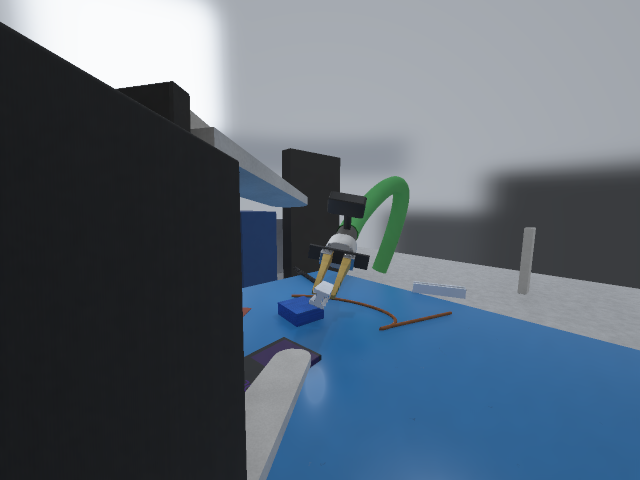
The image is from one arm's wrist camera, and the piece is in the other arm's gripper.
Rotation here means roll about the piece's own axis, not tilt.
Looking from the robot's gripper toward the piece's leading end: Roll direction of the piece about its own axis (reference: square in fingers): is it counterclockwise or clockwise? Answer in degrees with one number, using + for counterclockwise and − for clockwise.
+10.3
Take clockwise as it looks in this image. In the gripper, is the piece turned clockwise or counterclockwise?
Clockwise
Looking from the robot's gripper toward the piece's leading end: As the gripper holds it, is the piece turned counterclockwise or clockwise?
Counterclockwise
